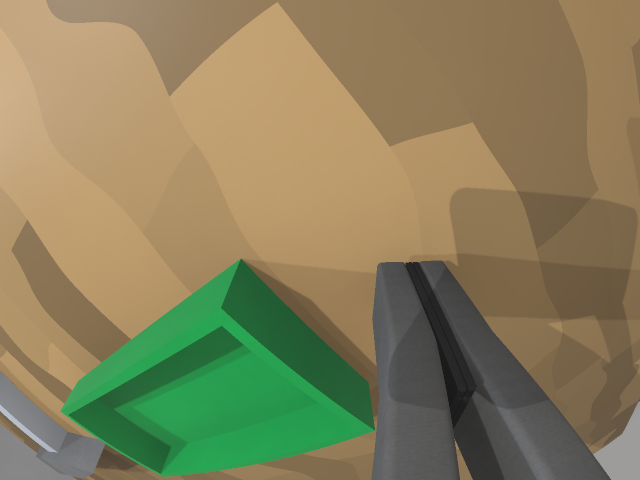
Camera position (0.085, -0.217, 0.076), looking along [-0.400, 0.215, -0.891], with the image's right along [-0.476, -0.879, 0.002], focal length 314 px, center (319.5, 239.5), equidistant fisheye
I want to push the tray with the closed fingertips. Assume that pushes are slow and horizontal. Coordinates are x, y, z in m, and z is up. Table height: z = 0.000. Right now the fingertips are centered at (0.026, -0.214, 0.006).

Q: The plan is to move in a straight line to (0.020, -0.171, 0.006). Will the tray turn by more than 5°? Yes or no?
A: No

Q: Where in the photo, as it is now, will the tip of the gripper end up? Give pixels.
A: (289, 355)
